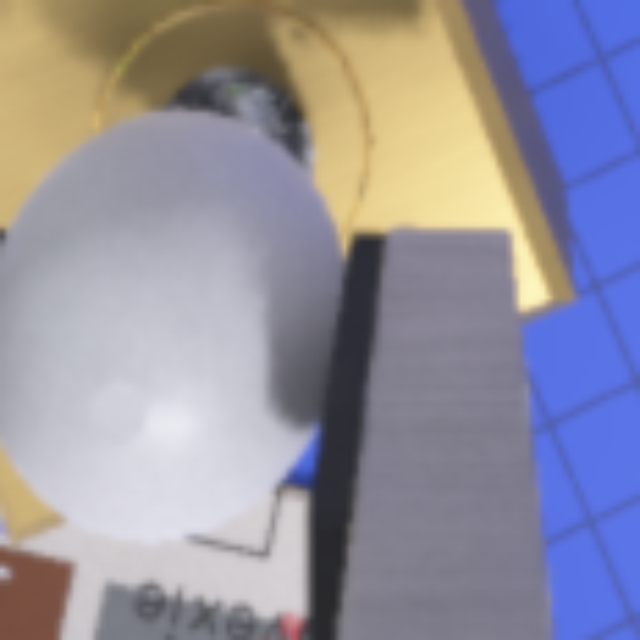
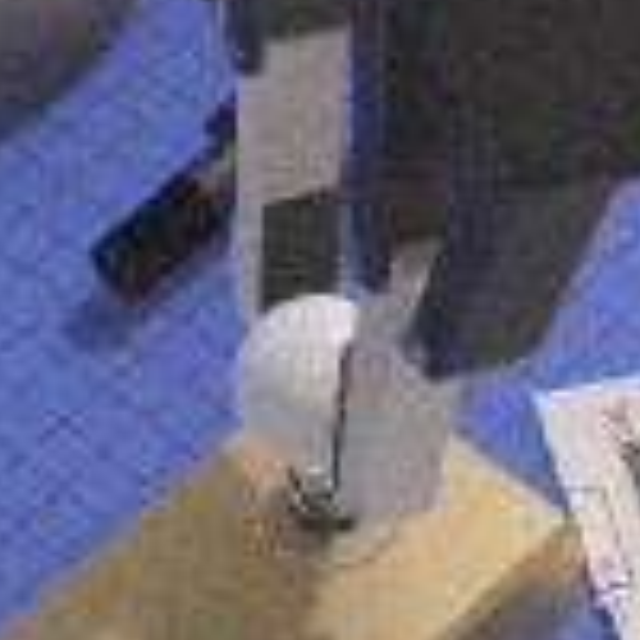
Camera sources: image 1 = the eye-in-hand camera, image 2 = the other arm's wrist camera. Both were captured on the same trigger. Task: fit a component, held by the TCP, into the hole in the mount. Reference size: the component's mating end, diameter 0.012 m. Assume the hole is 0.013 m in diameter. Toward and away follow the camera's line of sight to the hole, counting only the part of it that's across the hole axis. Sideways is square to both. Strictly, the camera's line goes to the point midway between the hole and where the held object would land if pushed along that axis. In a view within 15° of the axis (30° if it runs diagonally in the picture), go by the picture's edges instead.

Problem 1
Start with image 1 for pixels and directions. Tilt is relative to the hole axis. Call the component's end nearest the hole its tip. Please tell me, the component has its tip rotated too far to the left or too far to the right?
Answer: Too far to the right.
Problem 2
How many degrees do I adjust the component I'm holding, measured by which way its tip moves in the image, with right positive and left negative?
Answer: -2°
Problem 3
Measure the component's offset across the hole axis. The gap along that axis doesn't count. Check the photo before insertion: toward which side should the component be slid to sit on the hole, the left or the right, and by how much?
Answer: The left, 1.4 mm
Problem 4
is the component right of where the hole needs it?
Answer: yes
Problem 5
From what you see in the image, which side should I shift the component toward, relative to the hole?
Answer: The left
